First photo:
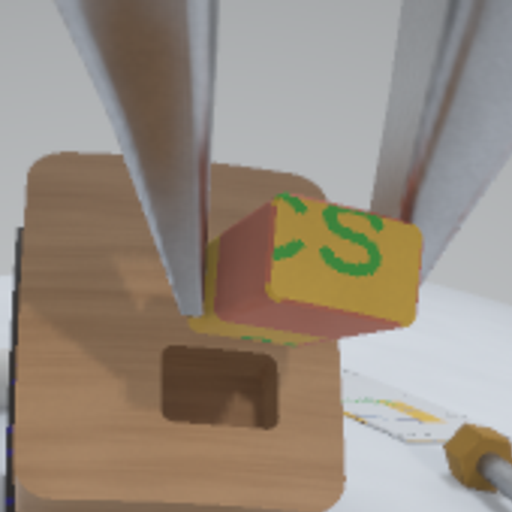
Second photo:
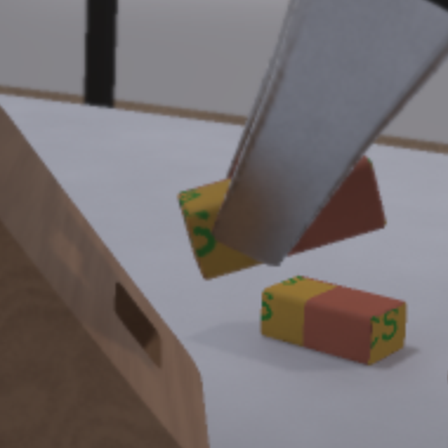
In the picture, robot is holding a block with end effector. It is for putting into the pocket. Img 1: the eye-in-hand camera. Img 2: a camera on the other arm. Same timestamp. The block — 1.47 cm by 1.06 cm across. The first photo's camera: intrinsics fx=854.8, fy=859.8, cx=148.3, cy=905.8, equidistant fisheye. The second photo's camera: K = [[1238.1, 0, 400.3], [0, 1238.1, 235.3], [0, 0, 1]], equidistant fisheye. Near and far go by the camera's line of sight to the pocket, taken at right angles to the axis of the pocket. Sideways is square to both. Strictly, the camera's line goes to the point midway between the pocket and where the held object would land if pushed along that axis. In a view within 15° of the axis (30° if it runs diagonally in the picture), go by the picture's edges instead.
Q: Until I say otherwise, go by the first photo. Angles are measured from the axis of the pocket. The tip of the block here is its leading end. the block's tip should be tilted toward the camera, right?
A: yes
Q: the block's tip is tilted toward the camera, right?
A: no
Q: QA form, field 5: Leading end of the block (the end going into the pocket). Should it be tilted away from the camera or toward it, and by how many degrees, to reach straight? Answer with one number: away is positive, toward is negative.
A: -17°
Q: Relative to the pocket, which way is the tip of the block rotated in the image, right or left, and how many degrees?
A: Left, 13 degrees
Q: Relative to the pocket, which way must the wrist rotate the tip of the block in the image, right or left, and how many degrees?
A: Right, 13 degrees
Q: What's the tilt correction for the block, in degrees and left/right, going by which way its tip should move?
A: 13° right
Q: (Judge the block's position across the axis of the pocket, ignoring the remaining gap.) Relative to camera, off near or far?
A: Far
